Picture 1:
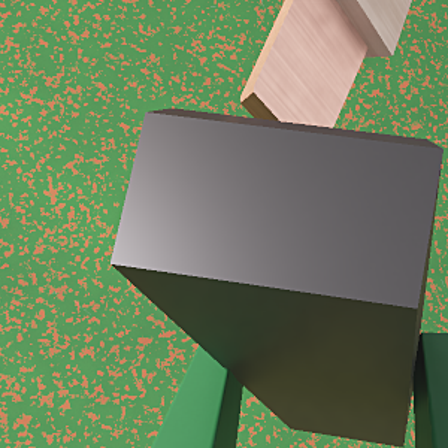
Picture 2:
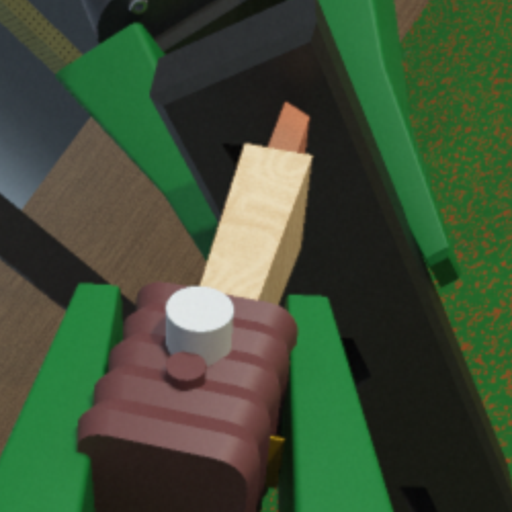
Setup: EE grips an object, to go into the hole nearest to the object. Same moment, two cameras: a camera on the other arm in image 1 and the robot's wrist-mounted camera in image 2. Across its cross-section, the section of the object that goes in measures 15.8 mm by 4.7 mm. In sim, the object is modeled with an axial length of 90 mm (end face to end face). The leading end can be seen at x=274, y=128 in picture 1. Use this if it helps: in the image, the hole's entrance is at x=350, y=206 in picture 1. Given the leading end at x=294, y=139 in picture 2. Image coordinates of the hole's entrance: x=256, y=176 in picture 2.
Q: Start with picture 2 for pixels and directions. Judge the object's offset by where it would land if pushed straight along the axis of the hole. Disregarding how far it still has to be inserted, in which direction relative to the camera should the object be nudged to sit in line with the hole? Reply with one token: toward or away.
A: away
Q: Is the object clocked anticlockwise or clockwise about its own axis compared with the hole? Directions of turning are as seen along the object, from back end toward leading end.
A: clockwise
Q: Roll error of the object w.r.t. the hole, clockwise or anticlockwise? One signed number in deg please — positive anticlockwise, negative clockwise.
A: -29
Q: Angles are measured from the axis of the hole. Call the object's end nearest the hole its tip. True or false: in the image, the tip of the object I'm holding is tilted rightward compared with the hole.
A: True
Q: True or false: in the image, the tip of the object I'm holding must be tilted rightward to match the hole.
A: False
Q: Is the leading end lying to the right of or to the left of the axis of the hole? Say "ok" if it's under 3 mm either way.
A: right
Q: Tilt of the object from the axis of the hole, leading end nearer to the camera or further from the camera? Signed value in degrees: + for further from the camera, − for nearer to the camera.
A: -5
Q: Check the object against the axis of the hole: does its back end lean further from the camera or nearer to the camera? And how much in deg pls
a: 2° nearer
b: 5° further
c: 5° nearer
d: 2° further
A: b
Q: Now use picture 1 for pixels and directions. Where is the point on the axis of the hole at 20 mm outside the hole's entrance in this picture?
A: x=373, y=82
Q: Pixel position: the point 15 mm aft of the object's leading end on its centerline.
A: x=316, y=36
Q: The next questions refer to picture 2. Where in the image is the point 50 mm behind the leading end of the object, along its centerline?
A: x=234, y=309
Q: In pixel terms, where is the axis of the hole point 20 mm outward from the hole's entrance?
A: x=254, y=228
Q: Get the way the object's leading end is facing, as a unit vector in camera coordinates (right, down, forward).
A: [0.22, -0.68, 0.70]
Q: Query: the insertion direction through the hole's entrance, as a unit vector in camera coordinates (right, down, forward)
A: [0.03, -0.63, 0.78]
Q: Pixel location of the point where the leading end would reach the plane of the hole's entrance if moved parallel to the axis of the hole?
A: x=294, y=124
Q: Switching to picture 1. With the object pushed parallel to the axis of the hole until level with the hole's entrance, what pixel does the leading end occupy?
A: x=265, y=172
